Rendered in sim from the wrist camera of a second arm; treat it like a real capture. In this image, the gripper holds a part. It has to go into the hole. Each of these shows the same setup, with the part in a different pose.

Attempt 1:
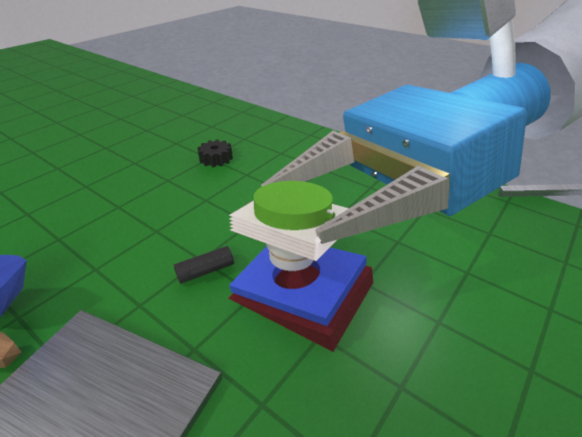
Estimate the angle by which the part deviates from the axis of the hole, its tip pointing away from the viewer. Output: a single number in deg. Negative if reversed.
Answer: -4

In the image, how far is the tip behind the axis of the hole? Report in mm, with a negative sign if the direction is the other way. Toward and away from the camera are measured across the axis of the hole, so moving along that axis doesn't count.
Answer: 2

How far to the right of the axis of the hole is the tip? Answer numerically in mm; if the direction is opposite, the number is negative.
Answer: -1

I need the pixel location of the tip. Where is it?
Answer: (291, 258)

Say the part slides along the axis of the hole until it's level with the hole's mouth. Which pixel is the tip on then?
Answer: (294, 270)

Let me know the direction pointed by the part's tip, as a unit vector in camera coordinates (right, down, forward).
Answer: [-0.02, 0.88, 0.47]

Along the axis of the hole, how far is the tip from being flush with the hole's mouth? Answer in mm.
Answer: 10 mm

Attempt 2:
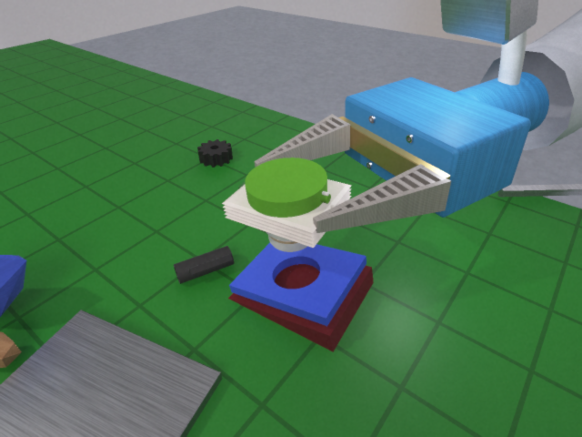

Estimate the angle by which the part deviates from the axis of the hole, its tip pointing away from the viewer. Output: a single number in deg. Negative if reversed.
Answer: 6

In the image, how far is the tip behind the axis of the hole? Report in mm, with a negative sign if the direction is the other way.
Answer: 6

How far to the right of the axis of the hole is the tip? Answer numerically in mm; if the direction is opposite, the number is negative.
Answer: 2

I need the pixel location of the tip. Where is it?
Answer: (291, 237)

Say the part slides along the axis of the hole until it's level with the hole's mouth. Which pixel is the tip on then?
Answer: (297, 265)

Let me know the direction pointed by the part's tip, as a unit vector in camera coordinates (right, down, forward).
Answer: [0.07, 0.78, 0.62]

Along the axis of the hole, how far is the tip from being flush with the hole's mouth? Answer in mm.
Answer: 23 mm

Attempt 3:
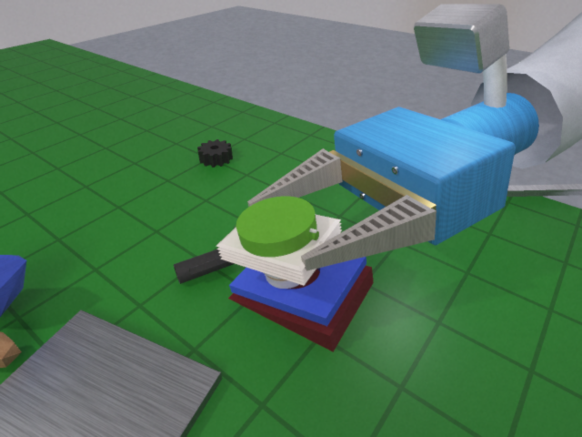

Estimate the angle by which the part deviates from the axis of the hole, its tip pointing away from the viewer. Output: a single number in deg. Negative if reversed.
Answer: 2

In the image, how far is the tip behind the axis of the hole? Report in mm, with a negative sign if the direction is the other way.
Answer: -2

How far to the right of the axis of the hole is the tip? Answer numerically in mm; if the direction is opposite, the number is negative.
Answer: -5

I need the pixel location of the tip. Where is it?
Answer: (287, 273)

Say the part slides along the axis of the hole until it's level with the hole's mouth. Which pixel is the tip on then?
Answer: (288, 275)

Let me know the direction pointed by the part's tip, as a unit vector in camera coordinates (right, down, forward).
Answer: [0.16, 0.81, 0.57]

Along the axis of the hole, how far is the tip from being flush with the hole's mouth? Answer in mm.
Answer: 2 mm

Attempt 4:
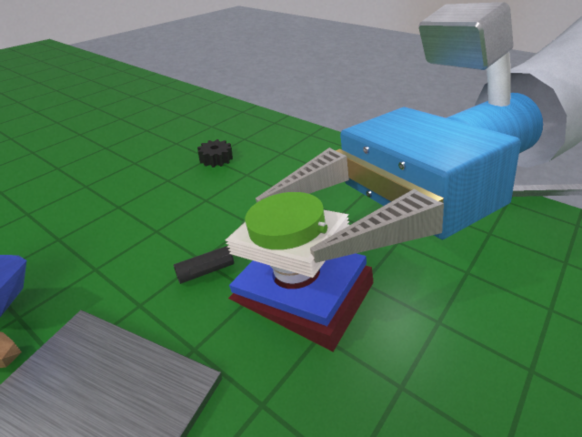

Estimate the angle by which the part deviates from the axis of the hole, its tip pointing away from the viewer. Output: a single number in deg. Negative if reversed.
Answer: 0

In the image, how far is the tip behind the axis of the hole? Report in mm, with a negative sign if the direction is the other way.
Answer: 0

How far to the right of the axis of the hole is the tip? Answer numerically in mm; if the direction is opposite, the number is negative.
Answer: 0

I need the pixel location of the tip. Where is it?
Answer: (295, 268)

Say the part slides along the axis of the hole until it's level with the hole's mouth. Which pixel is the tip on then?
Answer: (296, 271)

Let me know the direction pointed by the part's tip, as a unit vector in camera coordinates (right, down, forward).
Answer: [0.16, 0.83, 0.54]

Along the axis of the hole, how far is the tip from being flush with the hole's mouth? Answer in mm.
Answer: 3 mm

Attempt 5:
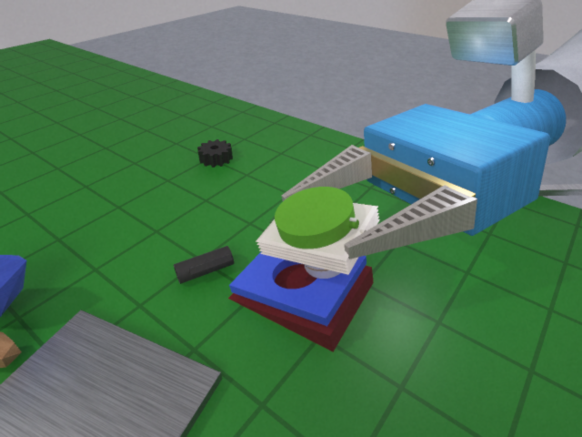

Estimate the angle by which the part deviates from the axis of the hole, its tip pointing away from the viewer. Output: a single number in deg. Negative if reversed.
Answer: 3

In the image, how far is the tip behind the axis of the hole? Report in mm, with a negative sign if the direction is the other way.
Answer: 1

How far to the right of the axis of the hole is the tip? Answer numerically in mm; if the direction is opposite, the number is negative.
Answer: 20

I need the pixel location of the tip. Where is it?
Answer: (326, 263)

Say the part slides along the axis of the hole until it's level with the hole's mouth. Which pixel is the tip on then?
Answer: (327, 265)

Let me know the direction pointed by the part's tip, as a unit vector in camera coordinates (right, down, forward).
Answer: [0.24, 0.78, 0.58]

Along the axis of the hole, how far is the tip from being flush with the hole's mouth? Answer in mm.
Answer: 2 mm

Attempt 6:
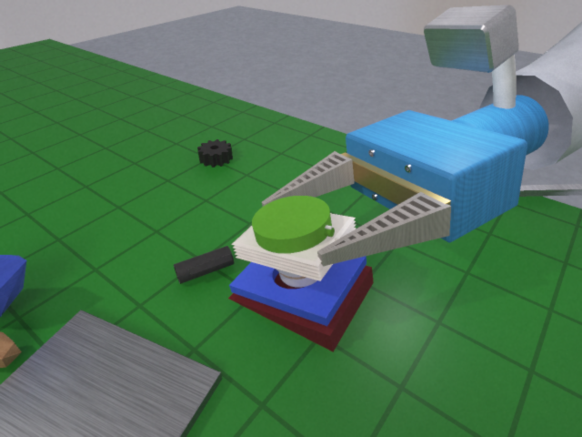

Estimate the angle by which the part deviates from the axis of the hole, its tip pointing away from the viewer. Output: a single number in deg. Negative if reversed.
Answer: -1

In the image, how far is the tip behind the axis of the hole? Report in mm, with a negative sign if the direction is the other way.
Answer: -2

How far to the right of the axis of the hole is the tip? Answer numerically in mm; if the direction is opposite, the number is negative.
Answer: 4

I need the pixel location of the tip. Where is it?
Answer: (302, 272)

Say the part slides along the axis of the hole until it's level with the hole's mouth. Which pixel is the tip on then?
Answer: (302, 272)

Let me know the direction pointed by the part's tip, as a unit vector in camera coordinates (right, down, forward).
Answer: [0.17, 0.83, 0.53]

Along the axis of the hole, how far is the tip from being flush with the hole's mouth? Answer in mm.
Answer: 0 mm

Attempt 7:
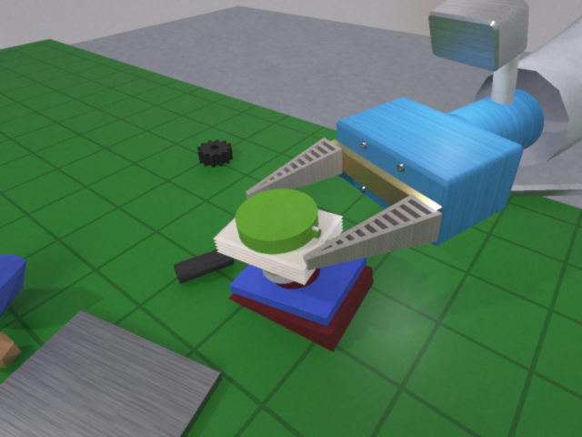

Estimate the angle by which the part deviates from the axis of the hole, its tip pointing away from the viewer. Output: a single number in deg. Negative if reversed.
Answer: 6

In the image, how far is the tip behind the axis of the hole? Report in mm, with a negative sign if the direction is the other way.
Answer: -3

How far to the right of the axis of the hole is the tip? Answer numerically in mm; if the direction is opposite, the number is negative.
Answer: -6

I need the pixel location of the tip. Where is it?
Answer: (284, 267)

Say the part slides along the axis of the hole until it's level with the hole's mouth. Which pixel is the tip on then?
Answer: (287, 277)

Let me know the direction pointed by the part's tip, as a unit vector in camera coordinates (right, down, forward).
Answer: [0.10, 0.77, 0.63]

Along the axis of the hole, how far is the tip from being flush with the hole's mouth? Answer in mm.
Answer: 9 mm

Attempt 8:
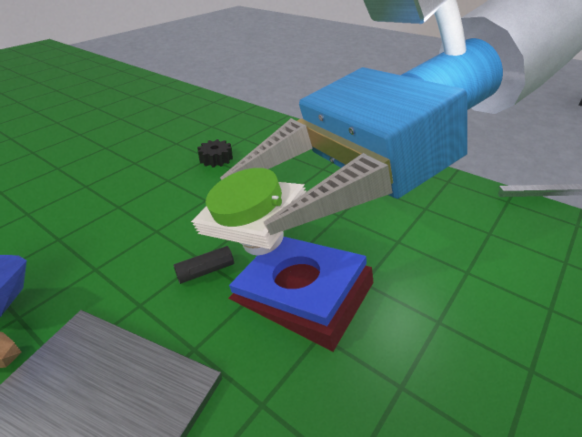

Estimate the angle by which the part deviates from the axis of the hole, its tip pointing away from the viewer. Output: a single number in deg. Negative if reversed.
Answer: 4

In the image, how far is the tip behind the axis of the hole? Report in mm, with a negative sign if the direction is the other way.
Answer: 23

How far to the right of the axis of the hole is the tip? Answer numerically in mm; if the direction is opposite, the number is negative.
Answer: -16

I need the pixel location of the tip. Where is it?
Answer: (264, 240)

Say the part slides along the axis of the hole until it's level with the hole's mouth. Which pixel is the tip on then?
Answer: (267, 255)

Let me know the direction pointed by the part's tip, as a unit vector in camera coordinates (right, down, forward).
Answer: [0.28, 0.75, 0.60]

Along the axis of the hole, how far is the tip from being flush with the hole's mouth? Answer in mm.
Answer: 13 mm
